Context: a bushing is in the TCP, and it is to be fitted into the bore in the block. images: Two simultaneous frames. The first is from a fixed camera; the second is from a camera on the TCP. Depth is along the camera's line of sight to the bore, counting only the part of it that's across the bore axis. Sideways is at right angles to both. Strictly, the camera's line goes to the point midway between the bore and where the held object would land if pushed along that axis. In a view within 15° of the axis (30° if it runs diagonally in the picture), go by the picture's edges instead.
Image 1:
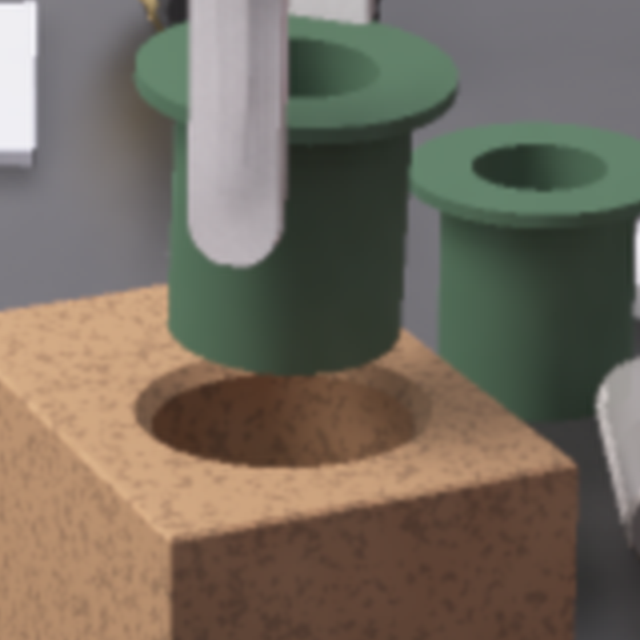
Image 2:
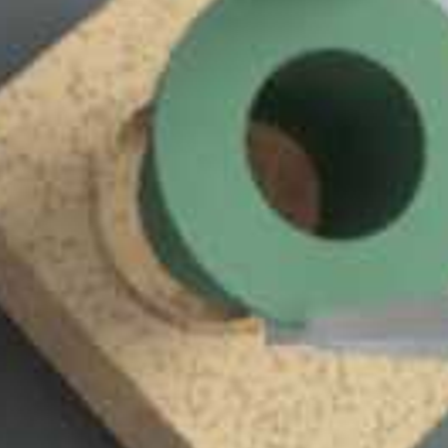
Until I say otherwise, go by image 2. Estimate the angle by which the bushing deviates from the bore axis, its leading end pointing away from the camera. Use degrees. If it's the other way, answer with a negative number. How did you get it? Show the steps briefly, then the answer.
If it were straight, the bushing would be seen about 21° from end-on
It's seen about 19° from end-on
Its tail end leans 21 - 19 = 2° toward the camera, so its leading end points away from the camera
Answer: 2
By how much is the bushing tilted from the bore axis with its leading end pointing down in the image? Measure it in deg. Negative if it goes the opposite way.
2
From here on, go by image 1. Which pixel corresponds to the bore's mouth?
(283, 408)
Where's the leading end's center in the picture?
(284, 326)
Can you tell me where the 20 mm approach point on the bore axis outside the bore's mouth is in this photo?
(284, 244)
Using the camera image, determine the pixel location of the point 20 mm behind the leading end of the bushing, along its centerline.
(292, 163)
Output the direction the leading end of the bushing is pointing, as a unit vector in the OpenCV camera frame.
[-0.06, 0.93, 0.35]
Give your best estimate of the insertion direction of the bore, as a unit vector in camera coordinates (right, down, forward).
[-0.02, 0.95, 0.32]
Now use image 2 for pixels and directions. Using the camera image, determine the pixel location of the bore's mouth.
(219, 200)
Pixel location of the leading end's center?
(246, 197)
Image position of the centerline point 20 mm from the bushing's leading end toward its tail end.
(299, 166)
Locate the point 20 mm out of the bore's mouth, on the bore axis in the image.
(274, 177)
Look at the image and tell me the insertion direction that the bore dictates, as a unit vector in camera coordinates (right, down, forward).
[-0.31, 0.01, 0.95]
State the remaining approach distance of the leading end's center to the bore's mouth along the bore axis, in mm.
9.7 mm
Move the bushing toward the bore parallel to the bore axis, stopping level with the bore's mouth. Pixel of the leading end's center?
(221, 208)
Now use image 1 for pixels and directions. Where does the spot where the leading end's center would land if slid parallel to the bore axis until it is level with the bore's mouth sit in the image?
(283, 405)
